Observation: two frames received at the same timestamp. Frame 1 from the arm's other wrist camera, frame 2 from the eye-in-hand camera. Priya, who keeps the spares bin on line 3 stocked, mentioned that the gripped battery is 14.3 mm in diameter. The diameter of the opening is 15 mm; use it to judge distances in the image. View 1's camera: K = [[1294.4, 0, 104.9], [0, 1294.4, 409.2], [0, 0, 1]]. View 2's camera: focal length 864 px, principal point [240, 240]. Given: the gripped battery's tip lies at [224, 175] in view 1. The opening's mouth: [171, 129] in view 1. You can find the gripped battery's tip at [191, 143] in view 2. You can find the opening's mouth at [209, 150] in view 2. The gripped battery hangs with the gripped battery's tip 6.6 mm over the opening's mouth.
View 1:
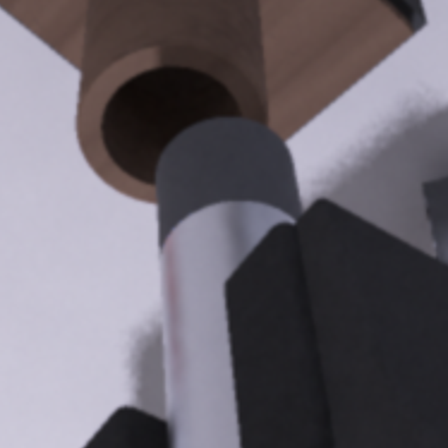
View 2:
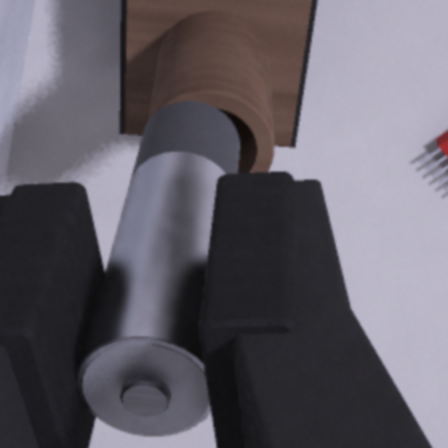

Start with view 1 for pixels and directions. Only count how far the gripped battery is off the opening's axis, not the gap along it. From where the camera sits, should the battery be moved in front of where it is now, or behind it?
in front
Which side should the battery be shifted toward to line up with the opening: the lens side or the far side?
the lens side
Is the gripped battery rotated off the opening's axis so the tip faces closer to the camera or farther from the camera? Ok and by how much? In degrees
1.2° farther
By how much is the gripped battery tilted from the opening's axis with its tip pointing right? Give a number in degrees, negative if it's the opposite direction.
-2.5
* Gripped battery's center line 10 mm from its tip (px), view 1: [231, 233]
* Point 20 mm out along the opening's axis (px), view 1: [170, 247]
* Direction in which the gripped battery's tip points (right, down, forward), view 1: [0.00, -0.70, 0.72]
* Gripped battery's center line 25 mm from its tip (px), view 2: [173, 244]
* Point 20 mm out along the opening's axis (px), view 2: [205, 225]
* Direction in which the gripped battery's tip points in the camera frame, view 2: [0.04, -0.59, 0.81]
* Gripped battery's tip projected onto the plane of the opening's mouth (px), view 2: [193, 121]
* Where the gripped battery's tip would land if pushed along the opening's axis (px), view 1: [223, 139]
